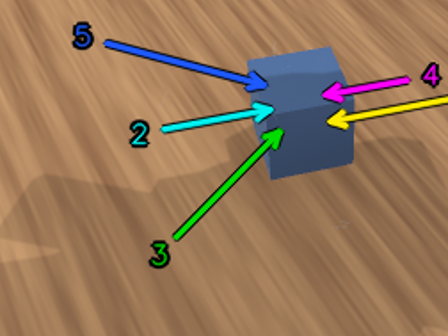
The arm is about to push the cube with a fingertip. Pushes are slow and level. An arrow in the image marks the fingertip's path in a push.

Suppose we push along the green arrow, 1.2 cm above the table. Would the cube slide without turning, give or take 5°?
Yes
